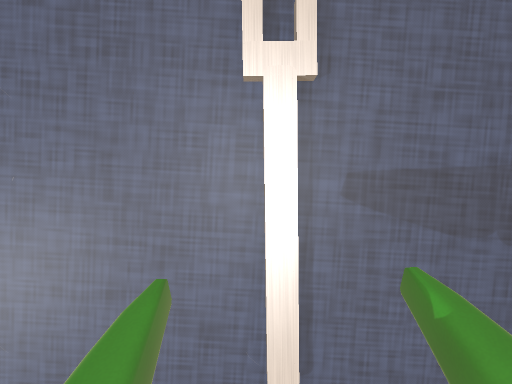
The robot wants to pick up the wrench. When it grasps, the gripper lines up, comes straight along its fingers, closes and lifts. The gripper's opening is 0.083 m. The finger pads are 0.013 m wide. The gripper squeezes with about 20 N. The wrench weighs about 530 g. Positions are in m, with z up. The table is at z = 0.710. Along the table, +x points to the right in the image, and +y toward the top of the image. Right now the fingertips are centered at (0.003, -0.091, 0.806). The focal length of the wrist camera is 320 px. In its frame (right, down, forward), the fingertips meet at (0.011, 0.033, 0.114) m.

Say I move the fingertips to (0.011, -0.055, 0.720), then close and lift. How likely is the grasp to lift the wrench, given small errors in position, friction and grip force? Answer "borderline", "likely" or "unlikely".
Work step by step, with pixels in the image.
Open fingertips: (217, 181) and (351, 175)
Their height above the table: 0.010 m
Way in: clear.
The fingers overlap it by 0.005 m from their tips.
Width at the pads: 0.020 m
Once gripped, the pads press on it head-on.
Weight: about 530 g
Center of mass: (280, 181)
The pads can hold that.
Answer: likely

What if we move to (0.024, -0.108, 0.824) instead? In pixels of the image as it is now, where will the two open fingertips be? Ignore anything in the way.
(225, 365) and (497, 352)

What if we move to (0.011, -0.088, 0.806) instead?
(192, 281) and (425, 270)
